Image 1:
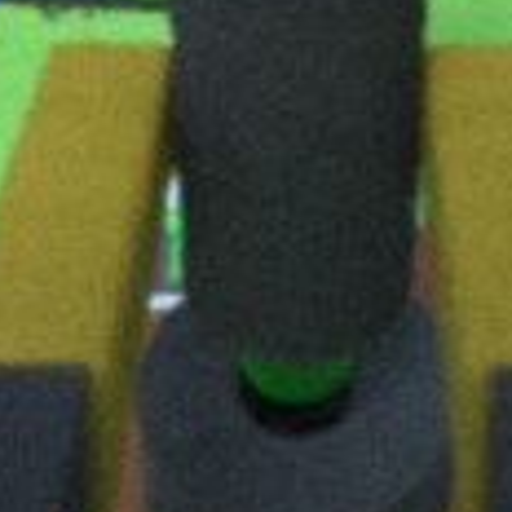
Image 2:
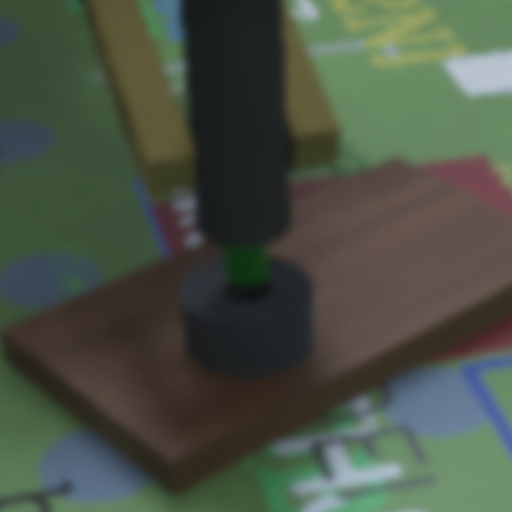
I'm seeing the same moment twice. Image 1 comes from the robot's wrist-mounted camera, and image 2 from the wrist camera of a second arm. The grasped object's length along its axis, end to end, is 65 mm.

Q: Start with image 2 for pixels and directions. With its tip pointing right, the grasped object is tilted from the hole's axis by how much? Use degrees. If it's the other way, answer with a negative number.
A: 0
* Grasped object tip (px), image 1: (297, 357)
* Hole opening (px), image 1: (297, 384)
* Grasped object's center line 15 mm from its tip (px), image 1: (297, 204)
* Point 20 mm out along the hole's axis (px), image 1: (297, 181)
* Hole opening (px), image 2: (247, 288)
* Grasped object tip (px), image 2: (246, 273)
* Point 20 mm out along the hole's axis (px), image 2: (241, 180)
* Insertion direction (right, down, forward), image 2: [-0.01, 0.78, 0.63]
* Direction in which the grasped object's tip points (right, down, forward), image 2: [-0.01, 0.78, 0.63]
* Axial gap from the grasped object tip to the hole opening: 2.8 mm
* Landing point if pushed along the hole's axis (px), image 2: (247, 288)
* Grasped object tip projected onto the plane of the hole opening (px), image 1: (297, 384)

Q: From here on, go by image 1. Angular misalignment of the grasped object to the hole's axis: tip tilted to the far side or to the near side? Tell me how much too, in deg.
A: 0 degrees
